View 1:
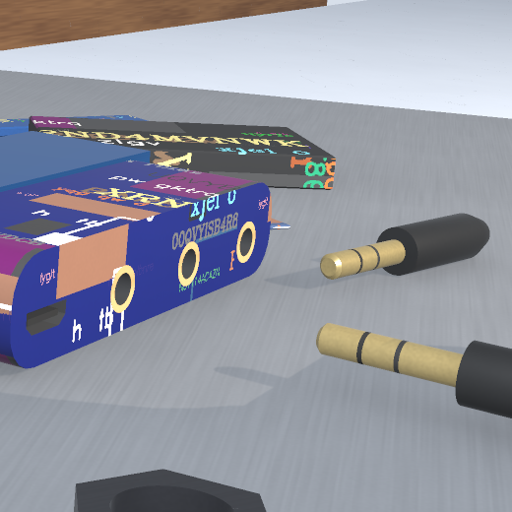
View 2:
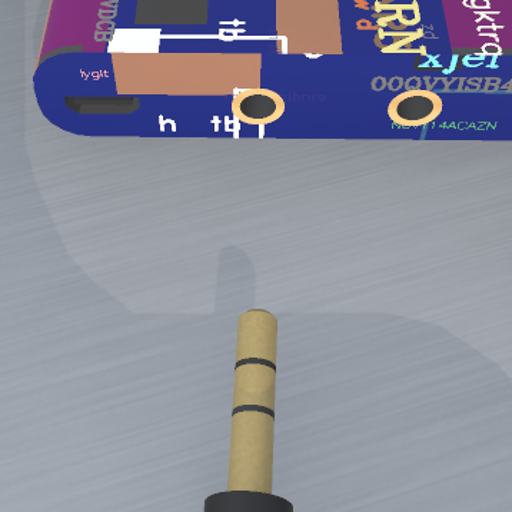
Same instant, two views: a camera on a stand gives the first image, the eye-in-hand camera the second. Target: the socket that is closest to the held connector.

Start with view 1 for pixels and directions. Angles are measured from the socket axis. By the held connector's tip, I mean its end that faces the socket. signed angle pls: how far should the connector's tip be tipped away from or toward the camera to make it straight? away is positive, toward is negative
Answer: -2°
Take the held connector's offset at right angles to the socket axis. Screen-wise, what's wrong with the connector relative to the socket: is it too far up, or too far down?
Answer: It's too far down on the screen.
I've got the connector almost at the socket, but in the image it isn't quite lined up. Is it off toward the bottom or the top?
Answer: bottom
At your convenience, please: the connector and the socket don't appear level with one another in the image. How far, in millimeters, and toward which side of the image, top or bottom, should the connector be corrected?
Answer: Toward the top, 0.8 mm
